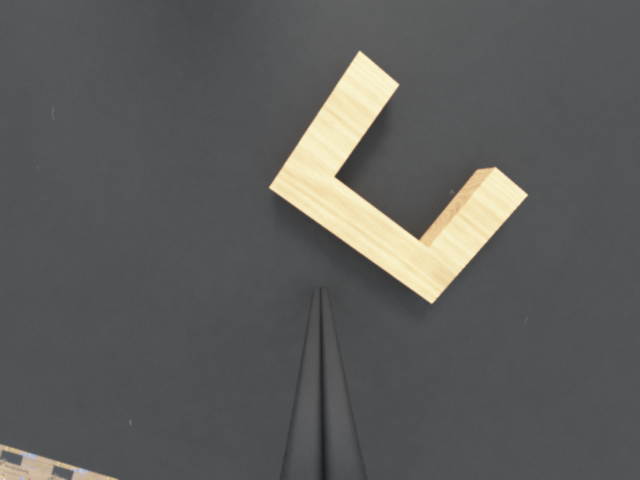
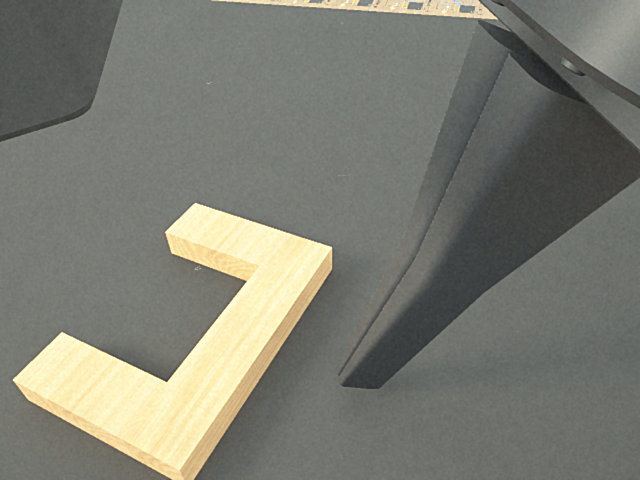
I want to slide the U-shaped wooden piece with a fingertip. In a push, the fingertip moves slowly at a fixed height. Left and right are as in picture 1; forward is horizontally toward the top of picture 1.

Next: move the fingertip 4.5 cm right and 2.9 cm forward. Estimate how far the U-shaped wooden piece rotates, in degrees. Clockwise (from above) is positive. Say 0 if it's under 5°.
-19

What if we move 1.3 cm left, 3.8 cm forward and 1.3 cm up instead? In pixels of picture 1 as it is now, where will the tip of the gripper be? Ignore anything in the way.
(292, 231)

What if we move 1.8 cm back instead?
(320, 323)
